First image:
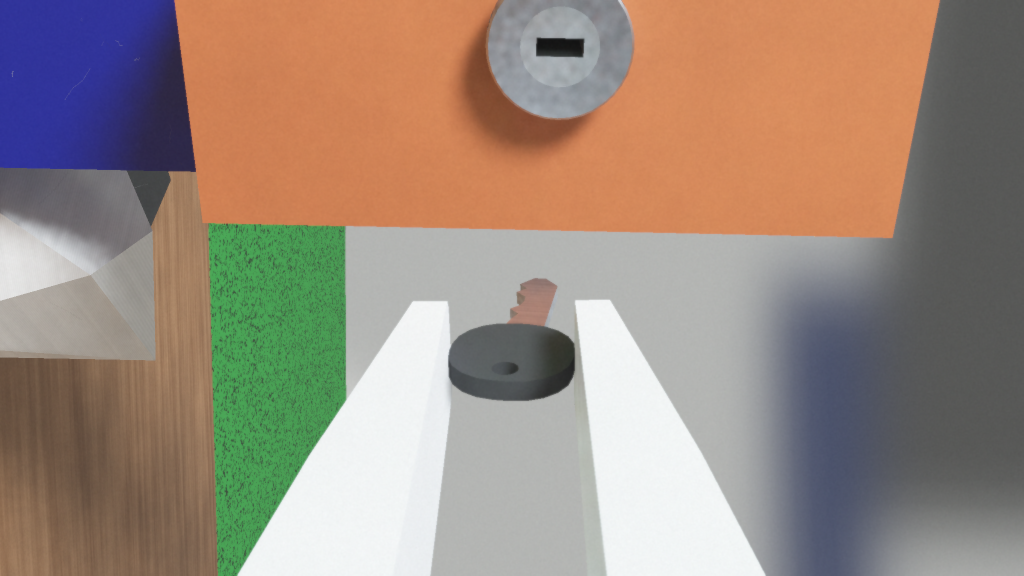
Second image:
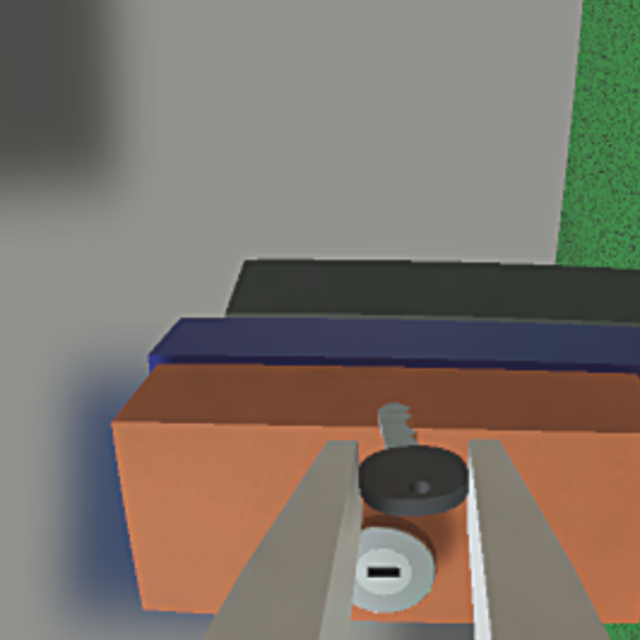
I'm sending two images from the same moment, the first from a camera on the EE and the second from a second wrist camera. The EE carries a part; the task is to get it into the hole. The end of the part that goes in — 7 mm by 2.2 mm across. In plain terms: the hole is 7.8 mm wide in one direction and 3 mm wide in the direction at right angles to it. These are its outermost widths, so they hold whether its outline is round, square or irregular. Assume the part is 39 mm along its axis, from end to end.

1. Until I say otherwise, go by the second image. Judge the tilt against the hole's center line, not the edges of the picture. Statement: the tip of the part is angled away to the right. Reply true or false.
false
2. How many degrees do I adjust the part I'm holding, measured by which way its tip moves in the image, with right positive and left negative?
9°
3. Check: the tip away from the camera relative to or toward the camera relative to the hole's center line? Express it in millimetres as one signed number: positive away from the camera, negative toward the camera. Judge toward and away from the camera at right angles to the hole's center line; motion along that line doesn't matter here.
-41.7
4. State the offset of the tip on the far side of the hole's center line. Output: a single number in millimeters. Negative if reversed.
-41.7
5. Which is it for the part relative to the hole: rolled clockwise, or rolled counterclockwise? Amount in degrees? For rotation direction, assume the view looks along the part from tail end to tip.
counterclockwise, 2 degrees
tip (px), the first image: (540, 284)
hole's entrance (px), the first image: (560, 47)
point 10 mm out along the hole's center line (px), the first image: (562, 60)
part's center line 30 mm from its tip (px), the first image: (511, 362)
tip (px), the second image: (392, 408)
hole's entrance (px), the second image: (383, 572)
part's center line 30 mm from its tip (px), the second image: (414, 480)
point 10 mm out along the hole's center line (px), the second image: (381, 598)
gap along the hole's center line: 1.5 mm
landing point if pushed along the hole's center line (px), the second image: (393, 405)
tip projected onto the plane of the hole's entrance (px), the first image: (540, 280)
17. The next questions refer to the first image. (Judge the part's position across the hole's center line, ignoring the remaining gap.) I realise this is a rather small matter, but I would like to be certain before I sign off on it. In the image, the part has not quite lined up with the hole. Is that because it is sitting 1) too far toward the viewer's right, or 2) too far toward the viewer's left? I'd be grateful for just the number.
2
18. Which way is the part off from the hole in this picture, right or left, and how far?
Left, 6.0 mm
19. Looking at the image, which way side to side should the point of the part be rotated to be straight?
Left
